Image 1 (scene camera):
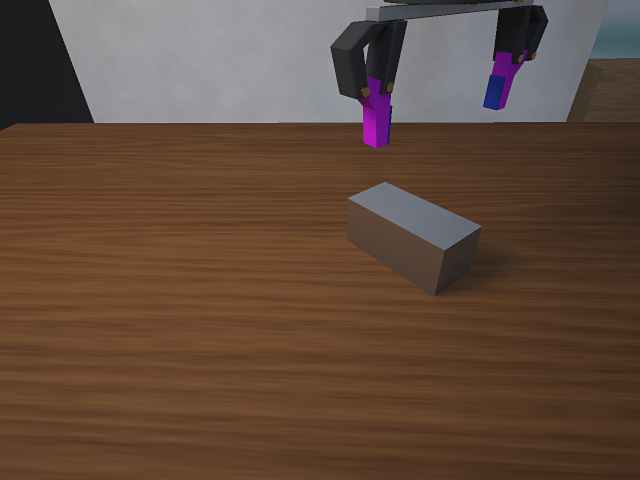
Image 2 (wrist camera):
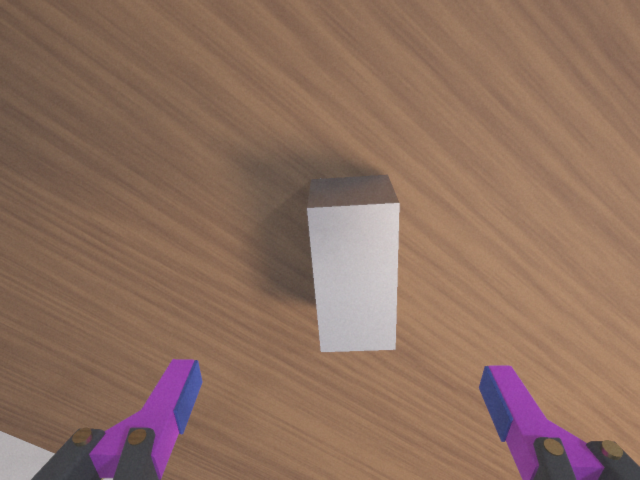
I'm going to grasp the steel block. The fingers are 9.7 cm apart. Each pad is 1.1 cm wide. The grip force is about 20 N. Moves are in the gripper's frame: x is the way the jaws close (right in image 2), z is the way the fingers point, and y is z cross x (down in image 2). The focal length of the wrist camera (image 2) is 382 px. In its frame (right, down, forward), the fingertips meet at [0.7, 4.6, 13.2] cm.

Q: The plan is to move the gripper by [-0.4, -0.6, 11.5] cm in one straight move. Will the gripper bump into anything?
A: Yes

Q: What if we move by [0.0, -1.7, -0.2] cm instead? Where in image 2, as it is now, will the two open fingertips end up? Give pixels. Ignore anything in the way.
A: [190, 336] and [494, 342]

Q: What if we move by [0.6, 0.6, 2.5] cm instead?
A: [236, 335] and [473, 339]

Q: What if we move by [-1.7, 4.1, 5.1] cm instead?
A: [210, 351] and [398, 355]
